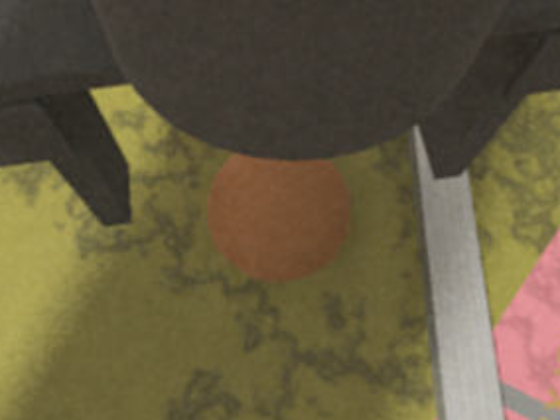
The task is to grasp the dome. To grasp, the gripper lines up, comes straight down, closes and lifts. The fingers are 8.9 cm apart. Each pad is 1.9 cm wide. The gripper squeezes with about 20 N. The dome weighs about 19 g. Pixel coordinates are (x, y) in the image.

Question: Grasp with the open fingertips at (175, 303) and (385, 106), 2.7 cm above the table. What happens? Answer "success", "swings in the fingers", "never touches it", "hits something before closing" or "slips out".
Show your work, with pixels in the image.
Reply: Way in: clear.
Between the pads: nothing. They close 0.2 cm short of it.
Answer: never touches it
